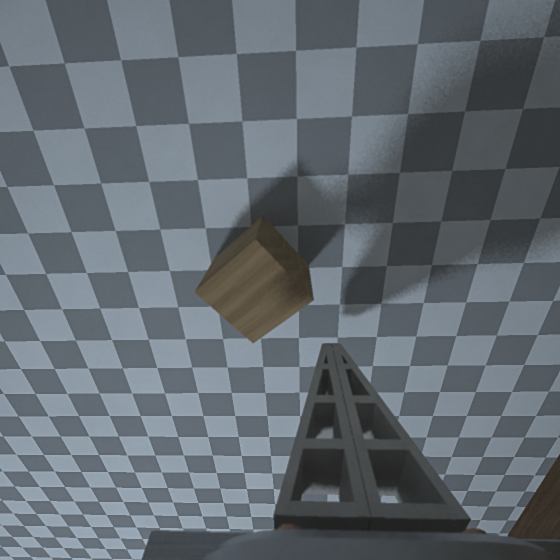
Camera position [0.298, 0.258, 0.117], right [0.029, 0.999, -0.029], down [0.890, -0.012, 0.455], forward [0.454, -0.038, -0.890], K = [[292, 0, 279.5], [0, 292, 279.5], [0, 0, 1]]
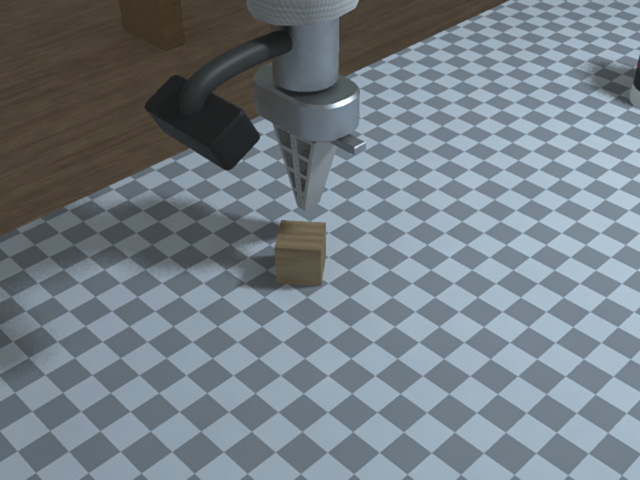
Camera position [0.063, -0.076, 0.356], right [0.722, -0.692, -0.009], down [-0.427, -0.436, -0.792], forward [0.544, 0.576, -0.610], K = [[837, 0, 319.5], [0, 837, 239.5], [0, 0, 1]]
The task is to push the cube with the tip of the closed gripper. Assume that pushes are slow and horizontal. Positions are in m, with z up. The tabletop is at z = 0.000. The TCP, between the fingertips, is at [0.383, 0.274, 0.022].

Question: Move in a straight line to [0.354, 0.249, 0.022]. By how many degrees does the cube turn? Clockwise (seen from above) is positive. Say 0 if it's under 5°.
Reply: 0

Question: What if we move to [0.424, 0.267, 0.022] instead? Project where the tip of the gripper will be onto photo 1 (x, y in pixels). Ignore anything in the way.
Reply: [312, 421]
